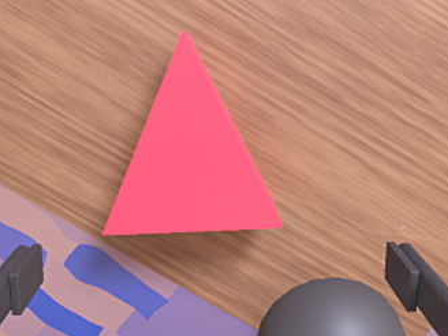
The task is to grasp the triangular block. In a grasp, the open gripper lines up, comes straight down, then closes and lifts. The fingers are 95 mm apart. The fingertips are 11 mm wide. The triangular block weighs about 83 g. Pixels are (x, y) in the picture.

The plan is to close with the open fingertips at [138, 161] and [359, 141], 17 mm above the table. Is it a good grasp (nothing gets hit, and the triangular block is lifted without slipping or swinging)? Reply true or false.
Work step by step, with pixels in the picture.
Way in: a finger hits the triangular block at [129, 183].
Answer: false
